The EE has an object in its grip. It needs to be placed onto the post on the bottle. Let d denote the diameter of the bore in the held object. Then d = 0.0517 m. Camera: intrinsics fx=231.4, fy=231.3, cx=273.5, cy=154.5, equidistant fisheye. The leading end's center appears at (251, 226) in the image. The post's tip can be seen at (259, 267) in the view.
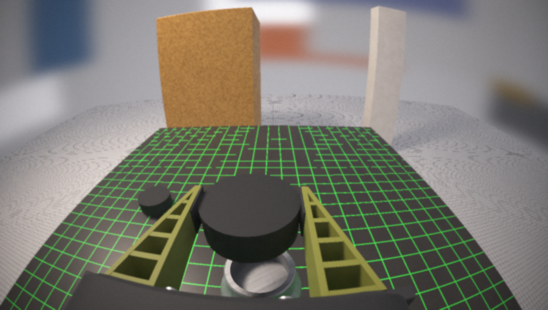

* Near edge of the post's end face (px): (262, 297)
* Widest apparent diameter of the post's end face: 69 px
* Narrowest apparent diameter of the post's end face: 54 px
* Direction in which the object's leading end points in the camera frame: [0.00, 0.90, 0.44]
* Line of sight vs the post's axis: 36 deg
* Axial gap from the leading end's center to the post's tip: 38.3 mm
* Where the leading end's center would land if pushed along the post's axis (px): (254, 264)
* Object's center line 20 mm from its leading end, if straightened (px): (249, 200)

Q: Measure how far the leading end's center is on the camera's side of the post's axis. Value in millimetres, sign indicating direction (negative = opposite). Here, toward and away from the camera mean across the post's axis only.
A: -3.5

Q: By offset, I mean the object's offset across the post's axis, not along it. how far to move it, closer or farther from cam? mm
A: closer, 3.5 mm

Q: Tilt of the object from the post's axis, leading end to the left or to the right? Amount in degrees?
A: 0 deg

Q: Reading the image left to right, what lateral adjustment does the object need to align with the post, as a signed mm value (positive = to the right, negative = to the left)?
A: +3.2 mm

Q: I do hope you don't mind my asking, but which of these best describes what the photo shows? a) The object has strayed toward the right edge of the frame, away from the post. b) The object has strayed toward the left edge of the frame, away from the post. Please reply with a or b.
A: b
